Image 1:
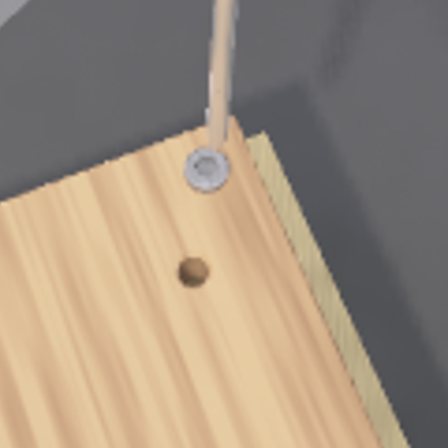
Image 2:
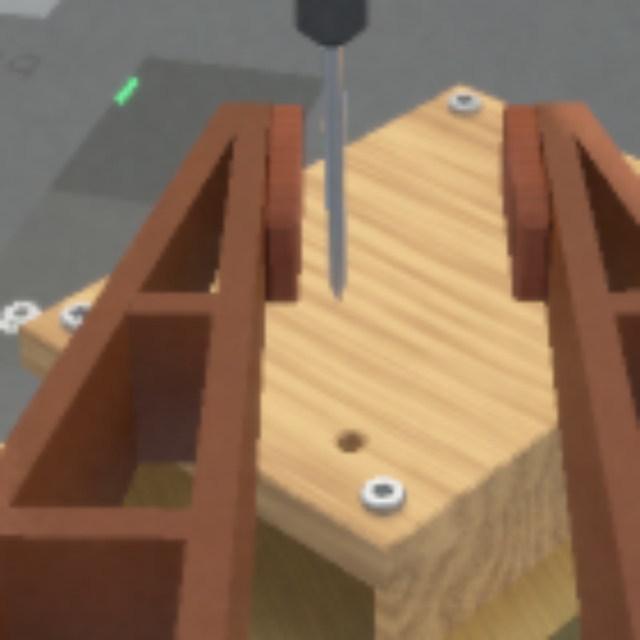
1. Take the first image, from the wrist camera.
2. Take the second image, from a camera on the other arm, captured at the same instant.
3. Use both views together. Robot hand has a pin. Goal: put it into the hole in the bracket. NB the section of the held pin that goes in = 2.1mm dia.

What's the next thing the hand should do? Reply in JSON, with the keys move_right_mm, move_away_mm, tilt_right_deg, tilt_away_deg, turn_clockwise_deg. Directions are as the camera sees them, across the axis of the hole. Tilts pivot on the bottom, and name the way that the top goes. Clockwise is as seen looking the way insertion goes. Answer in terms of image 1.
{"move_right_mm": -2.6, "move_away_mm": -2.8, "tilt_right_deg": -2, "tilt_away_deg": -4, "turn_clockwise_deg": 0}
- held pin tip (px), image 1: (216, 151)
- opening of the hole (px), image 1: (193, 270)
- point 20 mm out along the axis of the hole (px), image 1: (190, 184)
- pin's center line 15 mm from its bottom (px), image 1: (221, 67)
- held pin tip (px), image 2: (338, 303)
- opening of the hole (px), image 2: (350, 440)
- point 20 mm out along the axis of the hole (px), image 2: (349, 291)
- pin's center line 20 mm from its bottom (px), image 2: (334, 143)
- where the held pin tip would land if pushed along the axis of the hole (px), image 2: (340, 461)
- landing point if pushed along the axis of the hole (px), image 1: (217, 243)
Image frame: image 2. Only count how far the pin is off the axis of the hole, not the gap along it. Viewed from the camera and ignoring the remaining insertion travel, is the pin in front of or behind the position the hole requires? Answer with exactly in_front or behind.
in_front
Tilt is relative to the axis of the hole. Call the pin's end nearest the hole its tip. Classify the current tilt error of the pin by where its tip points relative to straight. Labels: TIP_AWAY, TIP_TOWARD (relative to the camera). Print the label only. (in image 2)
TIP_AWAY
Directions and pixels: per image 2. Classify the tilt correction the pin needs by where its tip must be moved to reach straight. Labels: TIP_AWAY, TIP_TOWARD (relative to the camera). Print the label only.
TIP_TOWARD
